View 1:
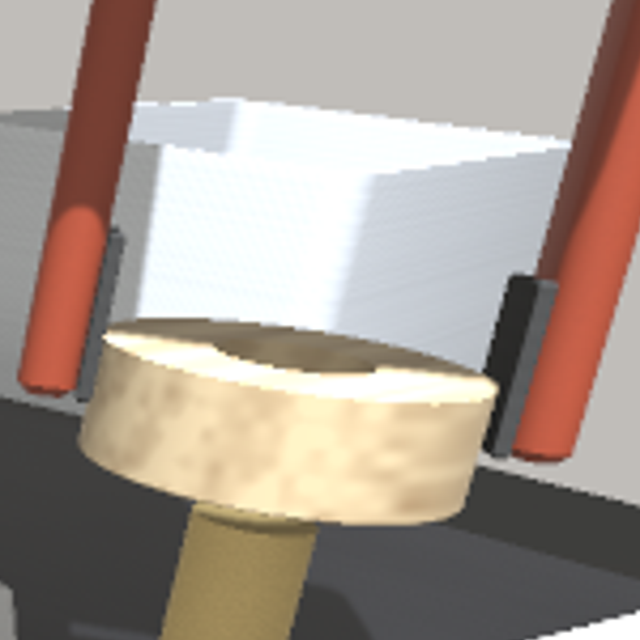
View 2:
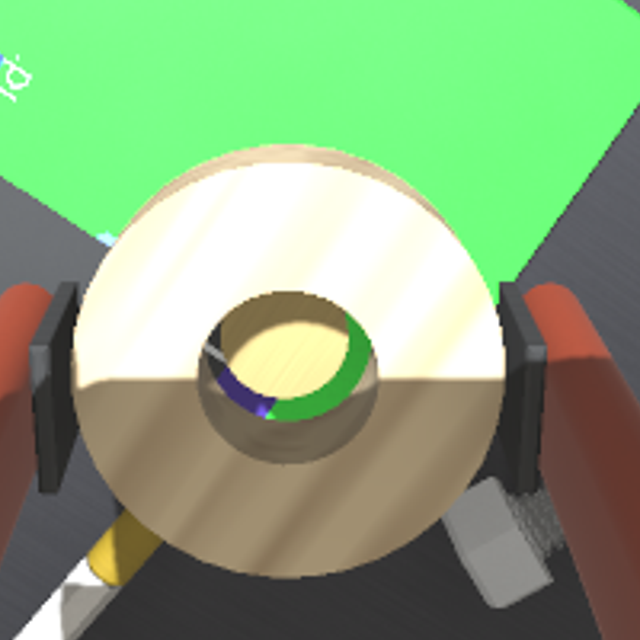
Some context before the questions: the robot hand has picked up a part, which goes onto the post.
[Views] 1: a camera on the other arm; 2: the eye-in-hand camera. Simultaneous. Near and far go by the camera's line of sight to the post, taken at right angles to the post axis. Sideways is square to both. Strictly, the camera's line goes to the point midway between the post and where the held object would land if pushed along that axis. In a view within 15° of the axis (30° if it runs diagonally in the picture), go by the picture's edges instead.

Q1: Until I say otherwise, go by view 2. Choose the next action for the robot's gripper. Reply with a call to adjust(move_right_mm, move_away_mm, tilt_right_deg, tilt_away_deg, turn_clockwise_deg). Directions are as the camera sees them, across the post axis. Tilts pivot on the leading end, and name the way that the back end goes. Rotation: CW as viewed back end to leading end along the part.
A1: adjust(-0.4, 1.3, 0, 0, 0)

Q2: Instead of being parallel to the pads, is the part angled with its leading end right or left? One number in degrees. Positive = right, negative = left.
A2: 0

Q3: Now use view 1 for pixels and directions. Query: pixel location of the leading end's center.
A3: (264, 470)

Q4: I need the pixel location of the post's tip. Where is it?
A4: (254, 517)

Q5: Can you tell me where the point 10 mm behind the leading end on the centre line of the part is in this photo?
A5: (283, 395)

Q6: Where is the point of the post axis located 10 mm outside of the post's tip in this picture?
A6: (273, 444)

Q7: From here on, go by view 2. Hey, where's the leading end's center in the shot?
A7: (287, 341)

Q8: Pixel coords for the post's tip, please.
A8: (284, 337)

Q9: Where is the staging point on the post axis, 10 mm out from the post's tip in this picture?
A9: (284, 359)

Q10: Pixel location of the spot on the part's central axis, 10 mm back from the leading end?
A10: (287, 365)

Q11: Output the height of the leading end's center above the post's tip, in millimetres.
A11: 6.7

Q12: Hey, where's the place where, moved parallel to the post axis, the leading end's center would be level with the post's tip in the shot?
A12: (287, 327)

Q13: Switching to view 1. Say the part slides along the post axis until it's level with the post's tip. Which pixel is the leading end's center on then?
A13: (252, 519)
